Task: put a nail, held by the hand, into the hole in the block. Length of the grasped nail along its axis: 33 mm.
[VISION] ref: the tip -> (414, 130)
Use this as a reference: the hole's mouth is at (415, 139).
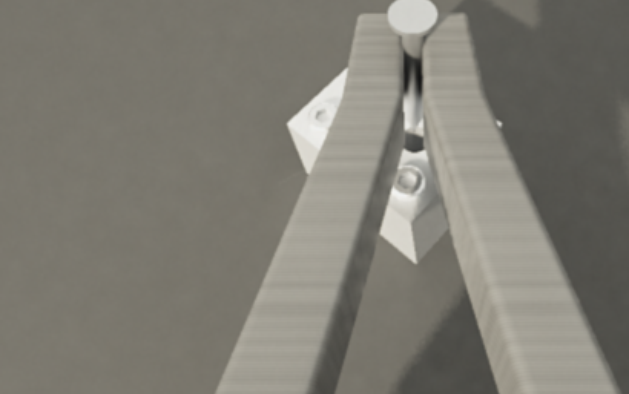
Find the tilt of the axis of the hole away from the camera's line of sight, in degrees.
29.2°
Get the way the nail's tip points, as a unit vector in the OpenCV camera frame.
[0.03, 0.57, 0.82]
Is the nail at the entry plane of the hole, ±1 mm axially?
no
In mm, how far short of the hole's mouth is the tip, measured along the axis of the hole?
5.7 mm
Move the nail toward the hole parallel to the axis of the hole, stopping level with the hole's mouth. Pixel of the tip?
(415, 144)
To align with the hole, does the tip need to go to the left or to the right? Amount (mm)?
0.0 mm
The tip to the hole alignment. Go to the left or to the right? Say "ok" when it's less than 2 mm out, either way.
ok
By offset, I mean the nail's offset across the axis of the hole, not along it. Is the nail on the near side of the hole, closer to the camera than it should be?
Yes
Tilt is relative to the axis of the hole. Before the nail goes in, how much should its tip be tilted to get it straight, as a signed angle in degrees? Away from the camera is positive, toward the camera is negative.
+1.9°
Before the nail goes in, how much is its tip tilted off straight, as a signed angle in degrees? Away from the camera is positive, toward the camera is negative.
-1.9°
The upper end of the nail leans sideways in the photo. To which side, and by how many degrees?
Right, 2.8°
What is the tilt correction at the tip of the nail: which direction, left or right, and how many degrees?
Right, 2.8°
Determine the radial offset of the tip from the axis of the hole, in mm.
1.2 mm
